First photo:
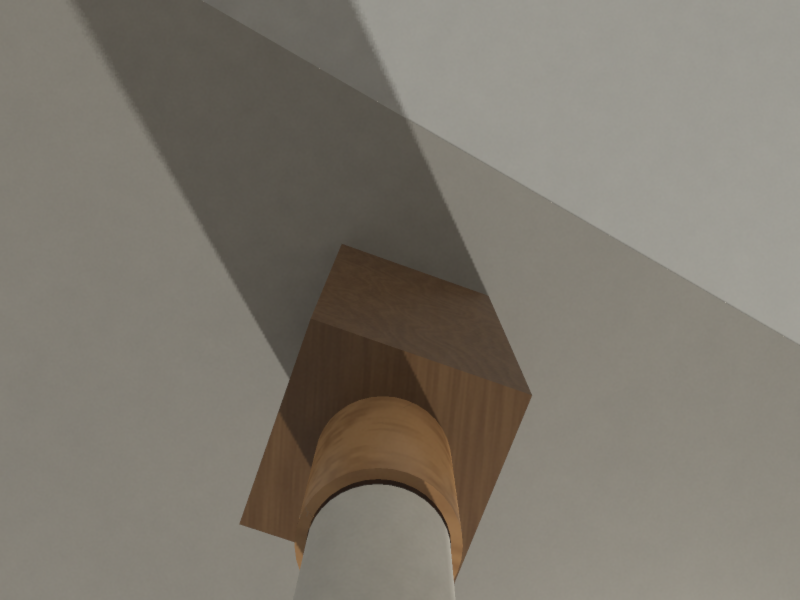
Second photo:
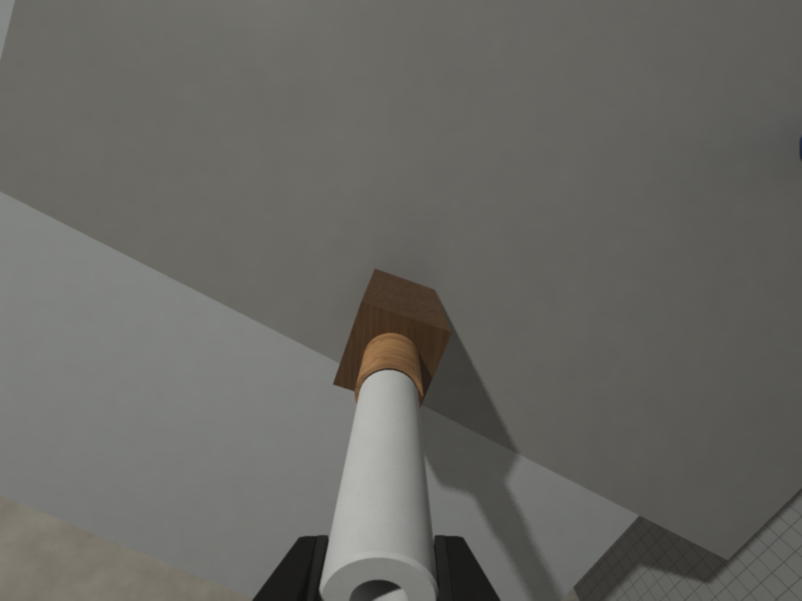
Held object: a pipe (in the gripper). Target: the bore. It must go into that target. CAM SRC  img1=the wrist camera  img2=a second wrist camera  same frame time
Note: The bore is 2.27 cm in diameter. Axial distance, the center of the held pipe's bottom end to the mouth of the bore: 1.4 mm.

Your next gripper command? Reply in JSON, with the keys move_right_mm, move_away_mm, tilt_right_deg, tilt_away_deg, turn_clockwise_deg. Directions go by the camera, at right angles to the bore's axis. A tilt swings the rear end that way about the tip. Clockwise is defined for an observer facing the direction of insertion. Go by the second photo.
{"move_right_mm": 0.0, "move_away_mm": 0.1, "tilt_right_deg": 0, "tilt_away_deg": 0, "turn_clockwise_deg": 0}
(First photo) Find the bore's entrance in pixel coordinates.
(378, 546)
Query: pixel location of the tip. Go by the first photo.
(378, 551)
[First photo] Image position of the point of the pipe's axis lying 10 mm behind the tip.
(376, 586)
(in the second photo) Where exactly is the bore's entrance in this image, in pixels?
(388, 395)
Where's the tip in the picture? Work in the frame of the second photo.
(388, 396)
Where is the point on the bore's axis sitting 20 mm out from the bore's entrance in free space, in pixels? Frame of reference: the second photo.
(386, 426)
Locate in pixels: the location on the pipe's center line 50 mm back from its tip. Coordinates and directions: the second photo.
(383, 502)
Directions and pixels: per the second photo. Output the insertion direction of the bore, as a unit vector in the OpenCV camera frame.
[0.00, -0.26, 0.97]
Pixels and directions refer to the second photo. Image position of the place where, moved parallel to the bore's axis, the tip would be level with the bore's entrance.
(388, 395)
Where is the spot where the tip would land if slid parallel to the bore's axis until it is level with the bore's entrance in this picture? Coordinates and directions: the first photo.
(378, 547)
